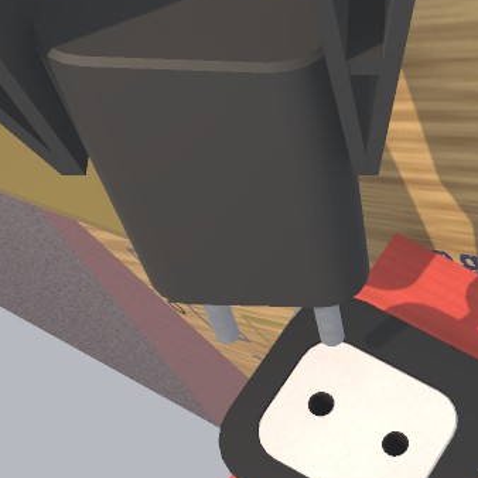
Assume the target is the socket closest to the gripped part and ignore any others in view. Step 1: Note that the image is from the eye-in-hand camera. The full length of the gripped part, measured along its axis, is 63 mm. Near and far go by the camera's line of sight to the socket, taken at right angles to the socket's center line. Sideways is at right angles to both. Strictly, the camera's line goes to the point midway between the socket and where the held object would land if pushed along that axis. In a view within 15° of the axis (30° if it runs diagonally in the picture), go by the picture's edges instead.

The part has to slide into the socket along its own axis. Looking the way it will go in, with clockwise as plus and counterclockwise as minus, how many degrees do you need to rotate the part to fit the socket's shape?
+29°
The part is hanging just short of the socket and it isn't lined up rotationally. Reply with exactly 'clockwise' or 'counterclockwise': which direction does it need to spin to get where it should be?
clockwise
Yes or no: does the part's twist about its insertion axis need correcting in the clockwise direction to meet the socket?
Yes
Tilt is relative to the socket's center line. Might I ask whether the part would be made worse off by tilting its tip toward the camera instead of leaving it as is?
Yes
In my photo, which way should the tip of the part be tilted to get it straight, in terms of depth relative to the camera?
Away from the camera
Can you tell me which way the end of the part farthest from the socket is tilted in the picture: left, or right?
Right
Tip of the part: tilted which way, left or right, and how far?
6° to the left
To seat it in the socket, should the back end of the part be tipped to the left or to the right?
left
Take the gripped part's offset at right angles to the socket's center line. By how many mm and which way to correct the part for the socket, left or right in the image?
6.8 mm right
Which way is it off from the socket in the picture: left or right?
Left
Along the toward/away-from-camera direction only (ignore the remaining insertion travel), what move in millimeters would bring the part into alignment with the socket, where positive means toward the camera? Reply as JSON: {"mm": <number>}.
{"mm": 8.3}
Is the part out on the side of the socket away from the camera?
Yes
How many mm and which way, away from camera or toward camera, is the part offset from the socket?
8.3 mm away from the camera.
